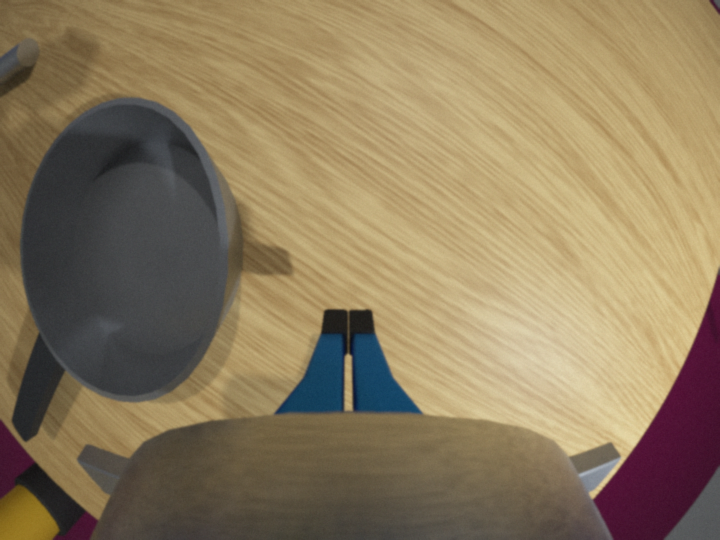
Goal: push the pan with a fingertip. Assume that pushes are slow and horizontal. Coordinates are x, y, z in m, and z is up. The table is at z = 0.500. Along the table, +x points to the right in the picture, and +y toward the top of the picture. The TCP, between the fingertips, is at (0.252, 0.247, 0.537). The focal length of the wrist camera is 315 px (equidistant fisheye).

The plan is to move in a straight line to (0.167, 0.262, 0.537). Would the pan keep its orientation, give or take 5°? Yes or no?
Yes
